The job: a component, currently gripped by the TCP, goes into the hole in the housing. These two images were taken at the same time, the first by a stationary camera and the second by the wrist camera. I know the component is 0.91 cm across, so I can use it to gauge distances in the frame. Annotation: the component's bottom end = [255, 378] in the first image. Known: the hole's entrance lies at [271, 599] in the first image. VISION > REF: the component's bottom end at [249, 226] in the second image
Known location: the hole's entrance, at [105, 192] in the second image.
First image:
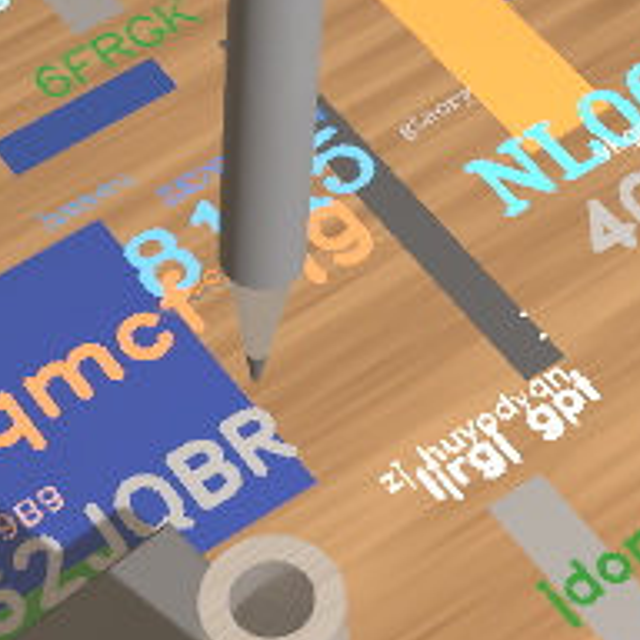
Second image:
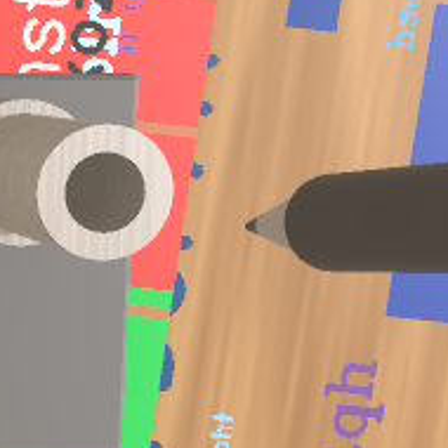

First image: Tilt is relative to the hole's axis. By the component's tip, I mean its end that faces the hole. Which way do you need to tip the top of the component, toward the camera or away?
toward
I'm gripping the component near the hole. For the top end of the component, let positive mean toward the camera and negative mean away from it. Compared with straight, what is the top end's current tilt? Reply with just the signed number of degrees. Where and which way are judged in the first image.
-4
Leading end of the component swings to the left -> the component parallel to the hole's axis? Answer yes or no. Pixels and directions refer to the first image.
No
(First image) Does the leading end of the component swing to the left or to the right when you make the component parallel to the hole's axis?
Right
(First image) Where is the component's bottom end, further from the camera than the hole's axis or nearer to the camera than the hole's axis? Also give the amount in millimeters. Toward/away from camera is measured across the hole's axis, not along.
Nearer, 0.2 mm
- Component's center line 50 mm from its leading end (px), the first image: [273, 40]
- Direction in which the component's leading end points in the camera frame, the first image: [-0.05, 0.77, 0.63]
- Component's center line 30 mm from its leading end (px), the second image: [387, 220]
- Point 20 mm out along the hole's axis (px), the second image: [162, 206]
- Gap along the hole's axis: 44.2 mm
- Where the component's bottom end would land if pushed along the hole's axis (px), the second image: [107, 192]
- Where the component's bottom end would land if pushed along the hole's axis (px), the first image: [273, 600]
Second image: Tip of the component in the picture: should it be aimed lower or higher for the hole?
higher
